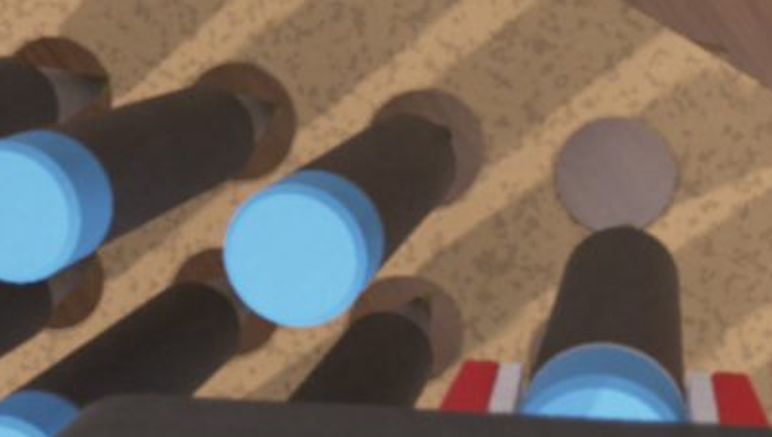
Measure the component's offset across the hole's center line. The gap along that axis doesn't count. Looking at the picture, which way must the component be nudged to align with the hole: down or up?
Up
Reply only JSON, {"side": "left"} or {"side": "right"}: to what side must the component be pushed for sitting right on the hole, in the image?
{"side": "left"}
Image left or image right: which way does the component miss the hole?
Image right
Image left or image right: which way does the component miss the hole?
Image right
